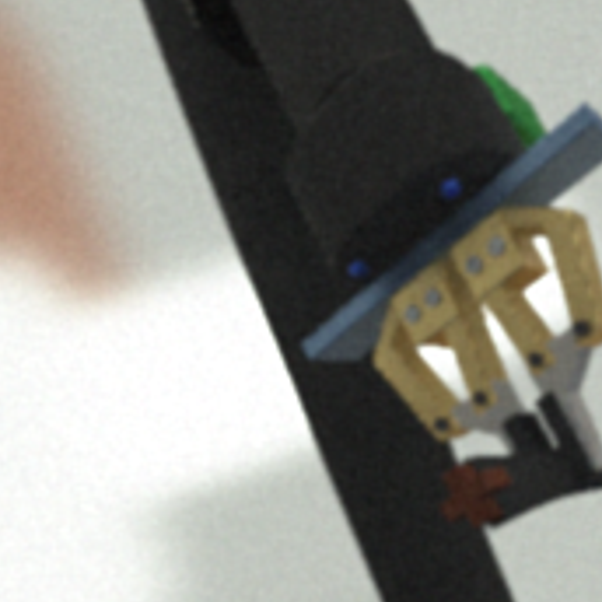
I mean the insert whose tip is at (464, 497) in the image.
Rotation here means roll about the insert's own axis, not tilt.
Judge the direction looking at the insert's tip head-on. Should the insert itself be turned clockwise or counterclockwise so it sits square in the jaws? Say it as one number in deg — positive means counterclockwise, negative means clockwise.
-7
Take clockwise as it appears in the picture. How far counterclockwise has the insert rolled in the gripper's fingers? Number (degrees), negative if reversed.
+7
